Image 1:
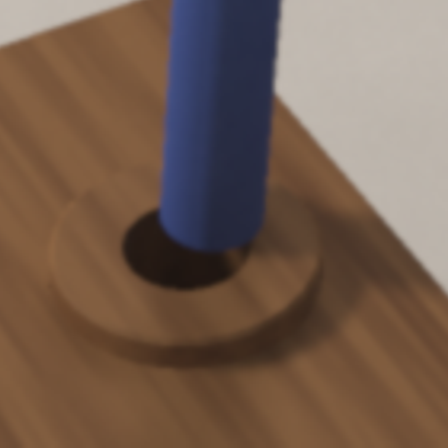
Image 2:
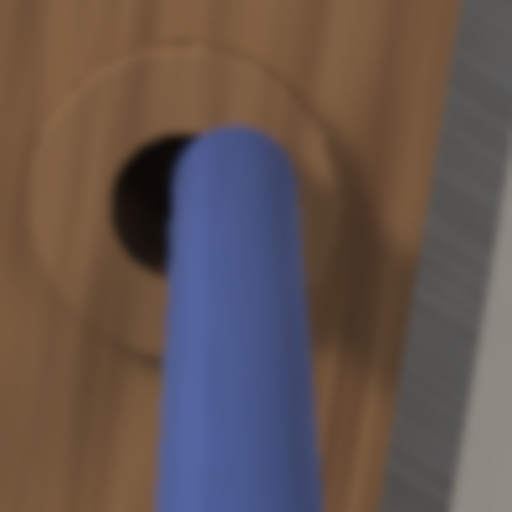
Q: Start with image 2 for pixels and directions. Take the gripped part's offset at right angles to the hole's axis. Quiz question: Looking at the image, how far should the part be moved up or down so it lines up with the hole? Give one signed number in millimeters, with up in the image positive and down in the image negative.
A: -1.6 mm

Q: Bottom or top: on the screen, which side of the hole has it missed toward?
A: top

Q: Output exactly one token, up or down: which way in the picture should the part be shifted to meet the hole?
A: down

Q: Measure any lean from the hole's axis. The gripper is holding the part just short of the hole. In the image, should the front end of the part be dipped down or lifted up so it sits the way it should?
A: down

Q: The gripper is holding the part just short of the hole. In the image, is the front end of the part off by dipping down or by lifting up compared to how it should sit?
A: up

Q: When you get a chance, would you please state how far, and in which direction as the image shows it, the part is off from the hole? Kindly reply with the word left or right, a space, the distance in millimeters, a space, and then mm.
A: right 3.9 mm
